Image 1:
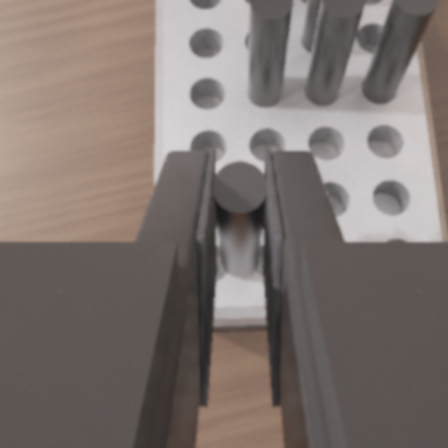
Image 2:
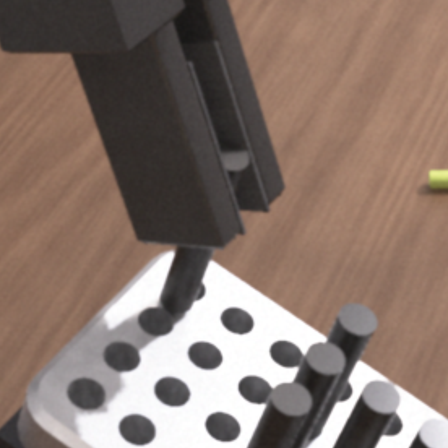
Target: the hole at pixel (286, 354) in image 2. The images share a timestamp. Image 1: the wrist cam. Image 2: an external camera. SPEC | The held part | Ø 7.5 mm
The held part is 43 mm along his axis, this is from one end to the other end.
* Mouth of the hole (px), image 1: x=208, y=146
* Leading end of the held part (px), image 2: x=176, y=299
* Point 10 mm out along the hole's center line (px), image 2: x=299, y=324
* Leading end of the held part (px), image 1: x=240, y=258
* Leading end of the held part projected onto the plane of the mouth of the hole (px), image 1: x=240, y=260
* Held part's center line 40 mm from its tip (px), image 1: x=240, y=193
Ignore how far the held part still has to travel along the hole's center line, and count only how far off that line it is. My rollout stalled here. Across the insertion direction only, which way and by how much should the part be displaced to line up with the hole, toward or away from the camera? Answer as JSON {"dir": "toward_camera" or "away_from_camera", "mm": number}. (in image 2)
{"dir": "toward_camera", "mm": 0.9}
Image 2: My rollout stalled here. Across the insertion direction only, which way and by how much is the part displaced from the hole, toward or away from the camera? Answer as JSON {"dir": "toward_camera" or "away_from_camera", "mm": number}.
{"dir": "away_from_camera", "mm": 0.9}
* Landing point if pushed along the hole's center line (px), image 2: x=174, y=304
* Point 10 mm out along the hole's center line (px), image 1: x=206, y=127
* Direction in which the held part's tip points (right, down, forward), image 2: [-0.26, 0.63, 0.73]
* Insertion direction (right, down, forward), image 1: [0.00, 0.34, 0.94]
